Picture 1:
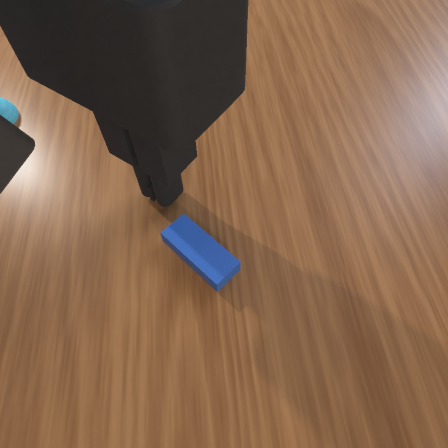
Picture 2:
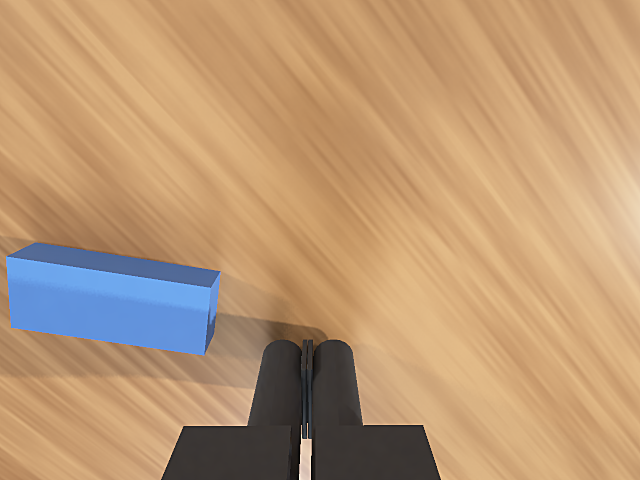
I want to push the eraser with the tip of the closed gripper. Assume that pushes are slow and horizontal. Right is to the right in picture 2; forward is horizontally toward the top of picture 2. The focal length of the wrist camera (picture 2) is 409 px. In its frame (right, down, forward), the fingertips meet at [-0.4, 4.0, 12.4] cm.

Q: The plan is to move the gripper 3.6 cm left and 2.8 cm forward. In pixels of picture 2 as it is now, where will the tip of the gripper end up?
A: [178, 288]

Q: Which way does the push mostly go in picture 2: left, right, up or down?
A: left

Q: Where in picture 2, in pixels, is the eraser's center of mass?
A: [119, 298]

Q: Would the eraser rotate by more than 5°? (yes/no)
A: yes
